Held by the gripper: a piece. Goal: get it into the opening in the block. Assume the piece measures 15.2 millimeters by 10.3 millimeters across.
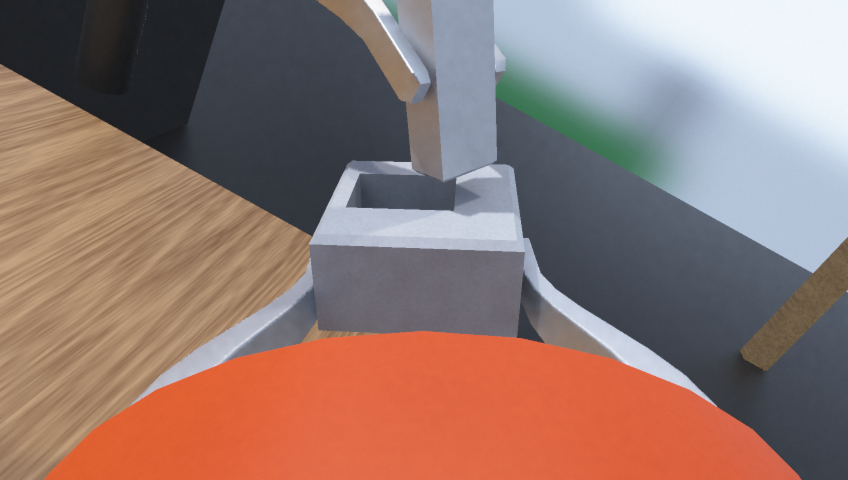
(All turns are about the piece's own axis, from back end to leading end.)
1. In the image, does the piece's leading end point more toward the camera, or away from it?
away

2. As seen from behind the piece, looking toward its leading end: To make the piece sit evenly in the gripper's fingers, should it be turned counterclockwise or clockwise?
clockwise
